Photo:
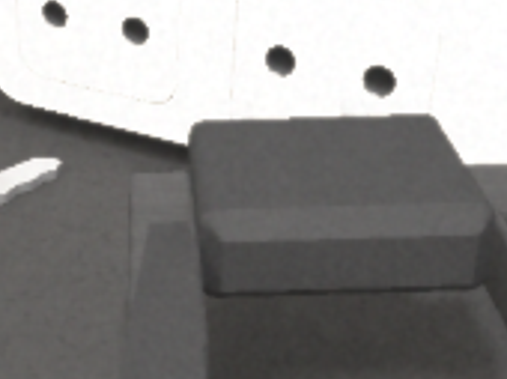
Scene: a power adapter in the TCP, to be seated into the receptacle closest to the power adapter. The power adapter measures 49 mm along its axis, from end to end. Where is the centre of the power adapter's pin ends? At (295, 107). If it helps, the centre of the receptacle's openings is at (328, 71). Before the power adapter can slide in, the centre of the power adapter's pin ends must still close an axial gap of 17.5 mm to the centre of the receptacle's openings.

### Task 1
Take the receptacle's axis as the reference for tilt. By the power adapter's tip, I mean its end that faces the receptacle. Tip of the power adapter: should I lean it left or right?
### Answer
Right.
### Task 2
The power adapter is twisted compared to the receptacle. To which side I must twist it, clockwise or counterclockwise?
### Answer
Clockwise
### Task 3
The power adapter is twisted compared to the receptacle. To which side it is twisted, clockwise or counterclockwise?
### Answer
Counterclockwise
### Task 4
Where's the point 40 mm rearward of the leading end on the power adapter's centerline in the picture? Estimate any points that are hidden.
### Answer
(337, 228)
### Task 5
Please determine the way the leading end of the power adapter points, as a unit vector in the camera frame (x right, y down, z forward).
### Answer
[-0.01, -0.44, 0.90]
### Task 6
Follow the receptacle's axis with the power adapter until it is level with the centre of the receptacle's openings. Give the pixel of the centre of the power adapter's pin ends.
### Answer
(328, 71)
